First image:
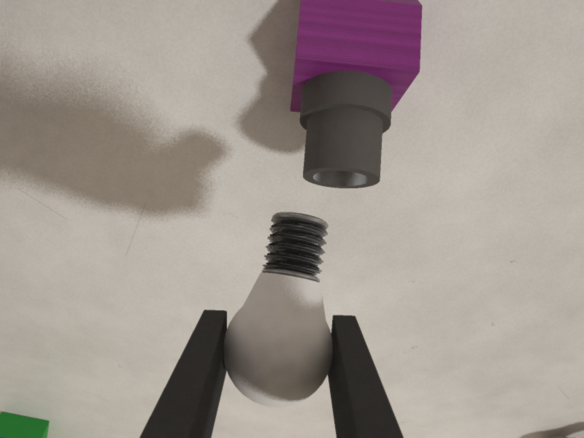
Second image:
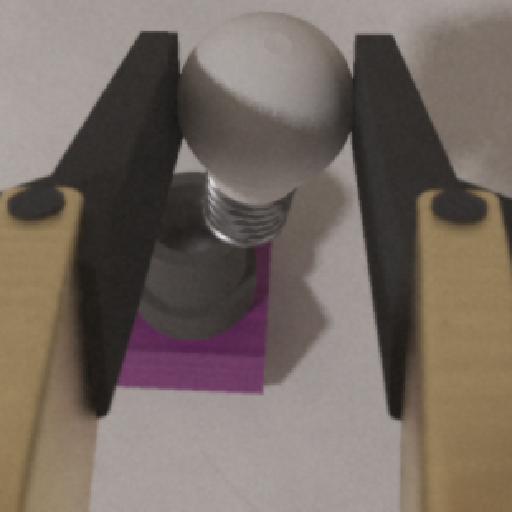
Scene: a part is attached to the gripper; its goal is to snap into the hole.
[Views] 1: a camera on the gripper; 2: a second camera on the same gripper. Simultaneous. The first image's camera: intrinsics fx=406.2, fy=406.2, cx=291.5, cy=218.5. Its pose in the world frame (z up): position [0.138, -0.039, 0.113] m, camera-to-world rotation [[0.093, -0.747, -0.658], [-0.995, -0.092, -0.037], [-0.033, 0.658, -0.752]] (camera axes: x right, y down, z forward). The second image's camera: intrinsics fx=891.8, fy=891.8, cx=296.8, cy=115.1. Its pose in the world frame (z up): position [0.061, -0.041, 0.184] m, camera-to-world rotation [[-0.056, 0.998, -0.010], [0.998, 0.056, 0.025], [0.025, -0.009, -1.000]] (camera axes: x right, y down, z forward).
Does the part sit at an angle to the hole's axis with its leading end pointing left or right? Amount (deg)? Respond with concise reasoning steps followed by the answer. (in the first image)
Leading end at (300, 219)
30 mm back along its center line: (277, 351)
If it were straight, that would be at (289, 351)
The difference has a component of 11.4 px left
At about 4.5 px/mm, that's 11.4 / 4.5 = 2.5 mm
Its rear end leans asin(2.5 / 30) = 5° that way, so its leading end points right
=> 5 deg right
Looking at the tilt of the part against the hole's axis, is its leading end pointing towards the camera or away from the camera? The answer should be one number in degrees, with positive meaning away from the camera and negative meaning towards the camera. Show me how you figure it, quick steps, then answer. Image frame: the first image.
If it were straight, the part would be seen about 81° from end-on
It's seen about 77° from end-on
Its rear end leans 81 - 77 = 4° towards the camera, so its leading end points away from the camera
=> 4
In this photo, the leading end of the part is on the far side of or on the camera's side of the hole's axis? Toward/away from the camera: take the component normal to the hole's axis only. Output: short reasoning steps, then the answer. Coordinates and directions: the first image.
The first image: leading end at (300, 219), hole at (340, 178)
The second image: leading end at (245, 210), hole at (190, 217)
Let g be the gap along the axis, d the offset away from the first image's camera, and s the offset to the right in the first image
s ≈ -9.1 mm
In the first image it looks 10.1 mm out along the axis: 0.96 g + 0.27 d + 0.01 s = 10.1
In the second image it looks 0.4 mm out along the axis: 0.55 g + 0.83 d + 0.04 s = 0.4
Solving: g = 12.7 mm, d = -7.5 mm
=> camera's side
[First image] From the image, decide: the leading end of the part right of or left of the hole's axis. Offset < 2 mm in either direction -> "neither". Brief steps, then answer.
Leading end at (300, 219), hole at (340, 178)
Gap along the axis ≈ 12.7 mm
Pushed straight in, it lands at (304, 168)
Its miss has a component of 36.7 px left
Scale that way ≈ 4.02 px/mm
Offset = 36.7 / 4.02 = 9.1 mm
=> left
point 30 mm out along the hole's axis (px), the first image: (332, 296)
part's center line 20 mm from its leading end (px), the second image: (258, 140)
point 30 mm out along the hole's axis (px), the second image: (183, 105)
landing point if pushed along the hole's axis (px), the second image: (244, 252)
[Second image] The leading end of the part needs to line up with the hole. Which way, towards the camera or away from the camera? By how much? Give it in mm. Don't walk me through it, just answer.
7.5 mm away
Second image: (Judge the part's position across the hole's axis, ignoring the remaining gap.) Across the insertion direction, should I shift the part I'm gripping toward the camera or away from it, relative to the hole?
I should shift it away from the camera.
